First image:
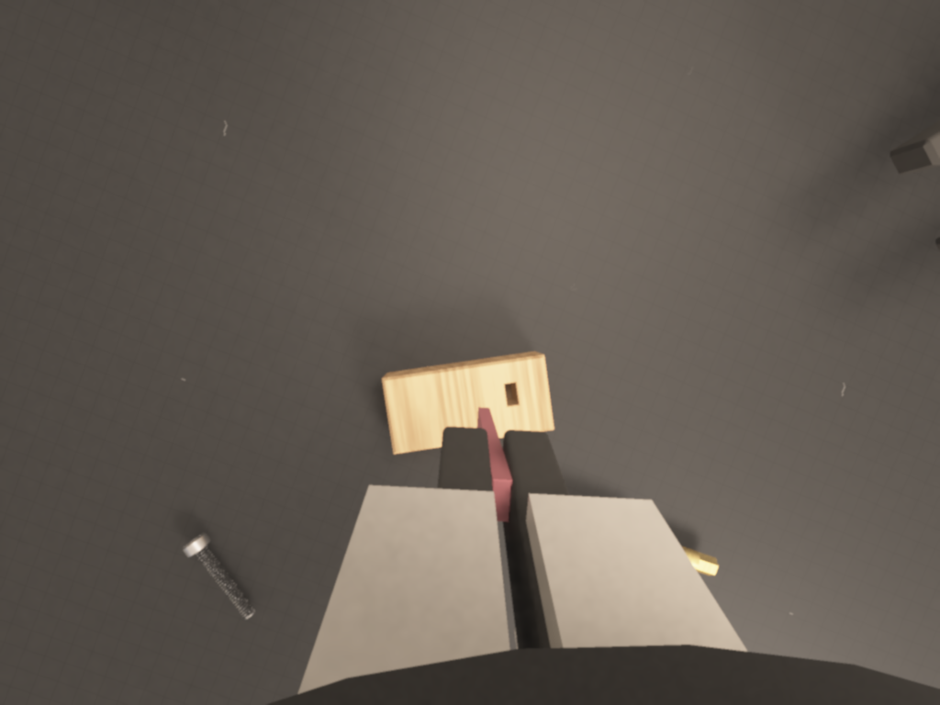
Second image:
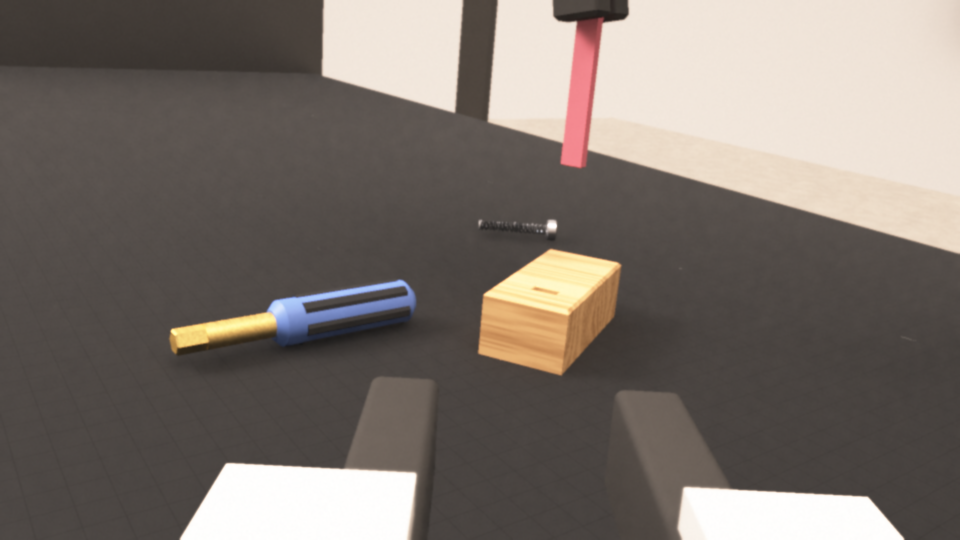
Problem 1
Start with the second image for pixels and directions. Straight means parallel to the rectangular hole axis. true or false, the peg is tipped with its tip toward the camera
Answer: true

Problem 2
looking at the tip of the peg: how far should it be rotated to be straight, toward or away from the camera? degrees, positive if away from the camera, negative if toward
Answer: +2°

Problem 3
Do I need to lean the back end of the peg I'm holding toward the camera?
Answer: Yes.

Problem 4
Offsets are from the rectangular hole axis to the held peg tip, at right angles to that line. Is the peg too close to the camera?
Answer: No.

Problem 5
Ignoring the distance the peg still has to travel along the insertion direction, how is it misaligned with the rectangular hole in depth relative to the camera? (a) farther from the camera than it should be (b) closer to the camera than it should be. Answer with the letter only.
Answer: a

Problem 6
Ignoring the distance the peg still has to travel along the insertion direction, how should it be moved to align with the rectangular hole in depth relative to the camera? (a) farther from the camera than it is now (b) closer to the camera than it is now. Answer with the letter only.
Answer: b

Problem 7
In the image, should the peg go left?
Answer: Yes

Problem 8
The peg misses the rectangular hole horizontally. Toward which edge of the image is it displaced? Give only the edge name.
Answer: right
